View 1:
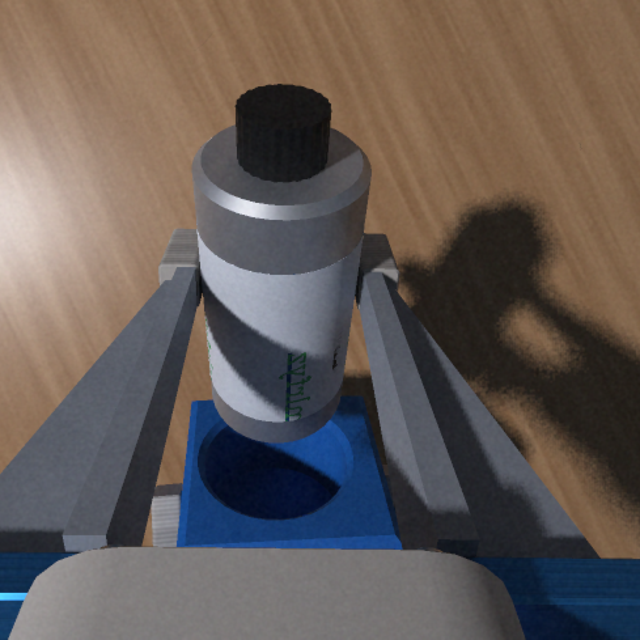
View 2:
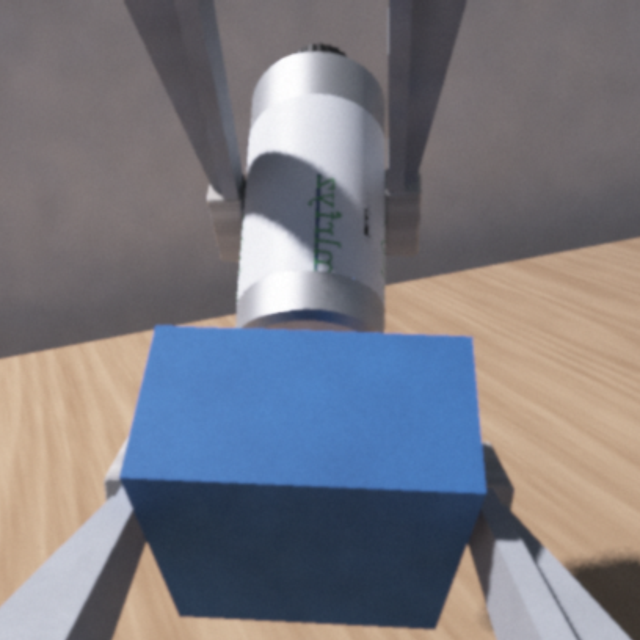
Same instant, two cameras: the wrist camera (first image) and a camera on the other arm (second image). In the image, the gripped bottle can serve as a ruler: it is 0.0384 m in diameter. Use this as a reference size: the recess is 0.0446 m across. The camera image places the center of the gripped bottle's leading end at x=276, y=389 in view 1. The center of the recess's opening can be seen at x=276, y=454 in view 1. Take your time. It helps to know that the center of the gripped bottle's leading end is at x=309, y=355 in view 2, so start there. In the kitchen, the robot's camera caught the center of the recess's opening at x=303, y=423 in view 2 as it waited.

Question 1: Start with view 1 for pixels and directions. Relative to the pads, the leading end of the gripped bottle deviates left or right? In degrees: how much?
0 deg
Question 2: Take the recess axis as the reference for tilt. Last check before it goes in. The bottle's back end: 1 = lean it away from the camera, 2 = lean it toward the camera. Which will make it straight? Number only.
1
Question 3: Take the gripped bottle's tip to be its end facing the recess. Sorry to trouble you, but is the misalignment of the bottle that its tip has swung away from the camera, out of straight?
Yes
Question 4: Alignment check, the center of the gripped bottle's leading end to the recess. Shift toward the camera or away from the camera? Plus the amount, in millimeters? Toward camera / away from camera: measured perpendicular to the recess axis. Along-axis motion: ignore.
2.6 mm toward
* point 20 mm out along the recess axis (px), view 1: x=277, y=404
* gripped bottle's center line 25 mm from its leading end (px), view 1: x=278, y=333
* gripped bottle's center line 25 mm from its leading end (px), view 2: x=312, y=270
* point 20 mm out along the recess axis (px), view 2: x=308, y=358
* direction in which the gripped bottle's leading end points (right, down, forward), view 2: [-0.03, 0.95, -0.31]
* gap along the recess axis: 23.6 mm
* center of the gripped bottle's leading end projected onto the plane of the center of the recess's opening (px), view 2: x=303, y=429
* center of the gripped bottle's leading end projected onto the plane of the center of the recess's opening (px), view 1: x=275, y=448
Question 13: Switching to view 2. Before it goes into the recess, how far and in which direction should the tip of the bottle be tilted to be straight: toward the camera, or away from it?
15° toward the camera
